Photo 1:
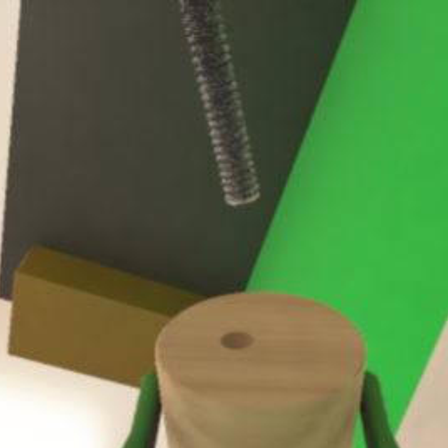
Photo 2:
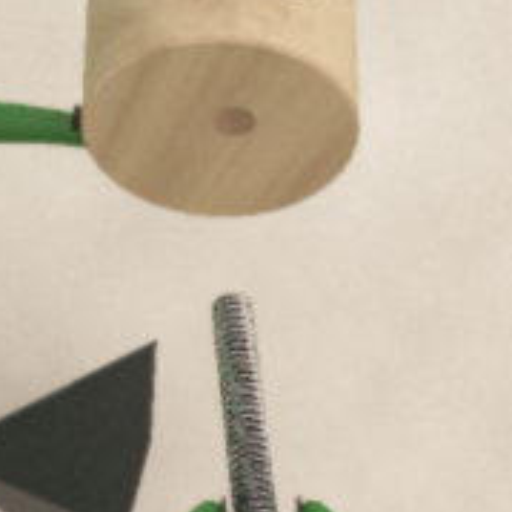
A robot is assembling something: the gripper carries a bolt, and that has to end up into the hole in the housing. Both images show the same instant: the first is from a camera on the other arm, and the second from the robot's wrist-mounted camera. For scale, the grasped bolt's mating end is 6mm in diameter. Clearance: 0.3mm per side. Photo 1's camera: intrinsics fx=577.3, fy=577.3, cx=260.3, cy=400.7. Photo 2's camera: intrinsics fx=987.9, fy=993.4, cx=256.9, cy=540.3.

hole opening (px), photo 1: [236, 340]
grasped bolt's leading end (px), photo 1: [243, 198]
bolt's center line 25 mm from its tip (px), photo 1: [204, 27]
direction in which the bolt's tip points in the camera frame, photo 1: [0.20, 0.77, 0.60]
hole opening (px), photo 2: [234, 122]
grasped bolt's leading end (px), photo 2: [231, 304]
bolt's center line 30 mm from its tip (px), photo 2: [252, 490]
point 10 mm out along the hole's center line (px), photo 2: [234, 182]
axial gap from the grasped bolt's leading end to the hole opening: 0.029 m
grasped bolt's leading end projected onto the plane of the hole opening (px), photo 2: [231, 129]
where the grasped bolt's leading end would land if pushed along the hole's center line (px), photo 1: [245, 339]

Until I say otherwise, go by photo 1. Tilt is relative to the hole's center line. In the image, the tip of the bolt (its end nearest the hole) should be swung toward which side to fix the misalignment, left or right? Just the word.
left

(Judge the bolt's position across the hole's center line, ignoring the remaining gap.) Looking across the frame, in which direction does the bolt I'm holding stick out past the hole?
To the right.

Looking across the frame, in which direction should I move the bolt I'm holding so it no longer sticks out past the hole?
To the left.

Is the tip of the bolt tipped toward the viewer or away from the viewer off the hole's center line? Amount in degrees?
toward, 1.8°

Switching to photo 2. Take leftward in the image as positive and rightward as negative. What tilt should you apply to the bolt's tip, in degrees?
-5.3°
